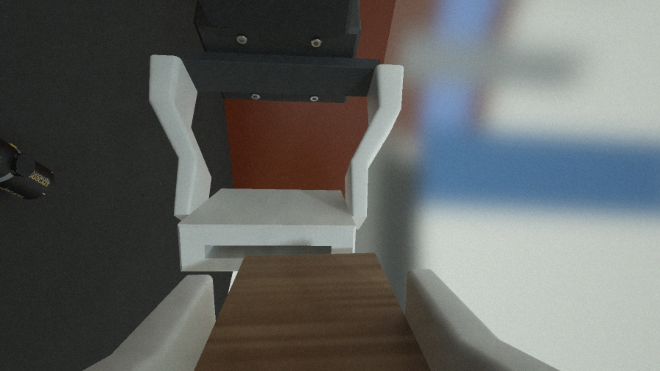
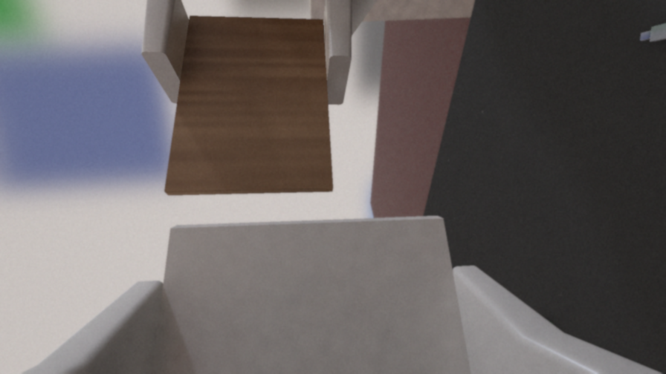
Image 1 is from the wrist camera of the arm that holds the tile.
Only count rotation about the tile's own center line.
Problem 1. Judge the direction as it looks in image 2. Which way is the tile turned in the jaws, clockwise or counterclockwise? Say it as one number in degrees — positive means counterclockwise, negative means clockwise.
0.0

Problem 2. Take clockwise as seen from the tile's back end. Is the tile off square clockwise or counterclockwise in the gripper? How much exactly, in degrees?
0.0°
